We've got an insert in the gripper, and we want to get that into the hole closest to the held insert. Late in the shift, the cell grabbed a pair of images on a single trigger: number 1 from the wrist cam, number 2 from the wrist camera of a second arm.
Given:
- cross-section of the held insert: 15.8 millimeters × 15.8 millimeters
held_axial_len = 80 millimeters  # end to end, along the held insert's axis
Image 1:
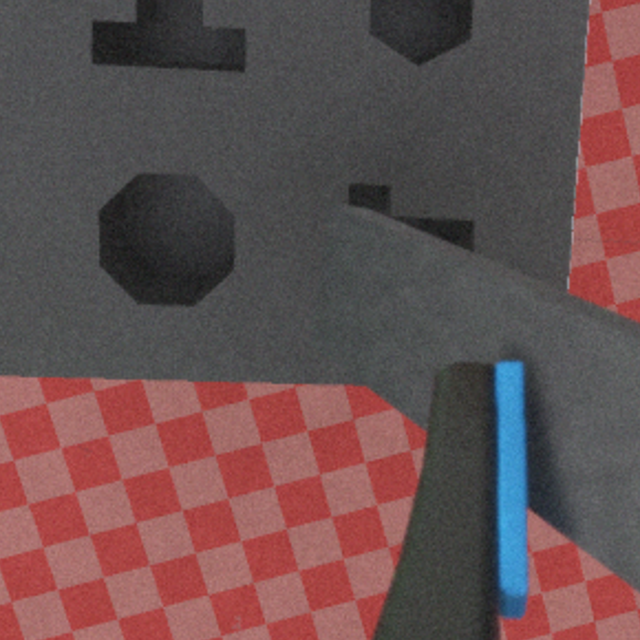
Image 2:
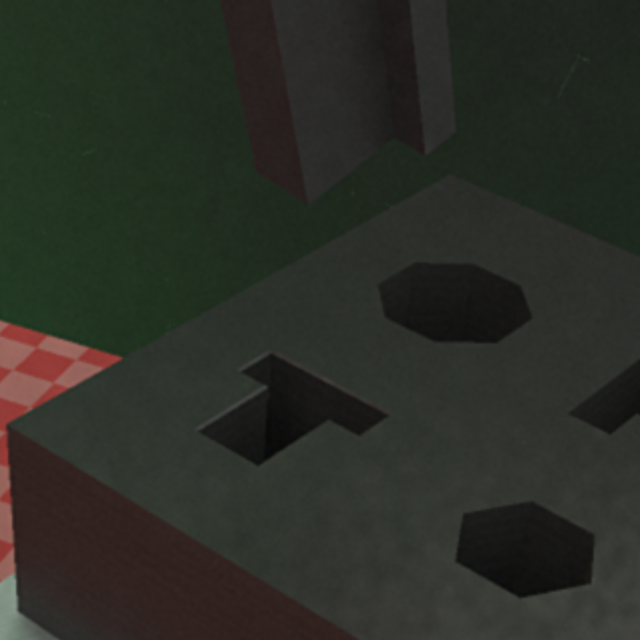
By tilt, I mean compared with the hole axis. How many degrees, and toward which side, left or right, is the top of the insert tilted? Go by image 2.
11 degrees, left

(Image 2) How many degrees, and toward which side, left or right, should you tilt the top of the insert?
11 degrees, right

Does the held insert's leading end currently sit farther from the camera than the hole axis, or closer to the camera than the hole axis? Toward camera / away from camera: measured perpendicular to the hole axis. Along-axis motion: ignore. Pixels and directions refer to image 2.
farther

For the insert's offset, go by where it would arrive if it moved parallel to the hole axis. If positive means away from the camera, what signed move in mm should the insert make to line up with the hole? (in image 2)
-2.9 mm

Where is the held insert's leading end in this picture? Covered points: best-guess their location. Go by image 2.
(341, 147)

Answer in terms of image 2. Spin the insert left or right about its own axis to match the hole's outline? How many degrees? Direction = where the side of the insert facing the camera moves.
7° right

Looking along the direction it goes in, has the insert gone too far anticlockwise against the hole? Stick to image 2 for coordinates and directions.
No

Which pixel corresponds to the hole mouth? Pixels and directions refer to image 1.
(410, 249)

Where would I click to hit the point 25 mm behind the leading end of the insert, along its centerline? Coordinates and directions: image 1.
(477, 330)

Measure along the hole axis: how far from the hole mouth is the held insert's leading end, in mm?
29.8 mm

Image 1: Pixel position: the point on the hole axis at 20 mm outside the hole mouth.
(420, 278)

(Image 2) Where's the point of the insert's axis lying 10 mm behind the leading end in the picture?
(328, 63)

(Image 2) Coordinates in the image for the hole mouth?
(279, 413)

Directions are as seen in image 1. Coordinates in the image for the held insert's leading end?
(384, 280)

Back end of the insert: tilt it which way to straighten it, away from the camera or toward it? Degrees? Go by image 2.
Away from the camera, 15°

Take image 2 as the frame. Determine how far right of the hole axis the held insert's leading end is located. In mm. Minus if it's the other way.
4.1

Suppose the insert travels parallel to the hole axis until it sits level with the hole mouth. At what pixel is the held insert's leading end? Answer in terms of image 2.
(318, 400)

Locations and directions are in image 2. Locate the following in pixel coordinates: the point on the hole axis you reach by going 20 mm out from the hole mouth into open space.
(291, 248)

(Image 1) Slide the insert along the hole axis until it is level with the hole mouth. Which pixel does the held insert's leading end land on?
(375, 237)

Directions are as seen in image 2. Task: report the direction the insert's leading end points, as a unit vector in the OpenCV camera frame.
[0.15, 0.55, 0.82]

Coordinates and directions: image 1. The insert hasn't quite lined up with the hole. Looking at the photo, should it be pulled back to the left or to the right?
It should be pulled back to the right.

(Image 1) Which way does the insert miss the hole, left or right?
left
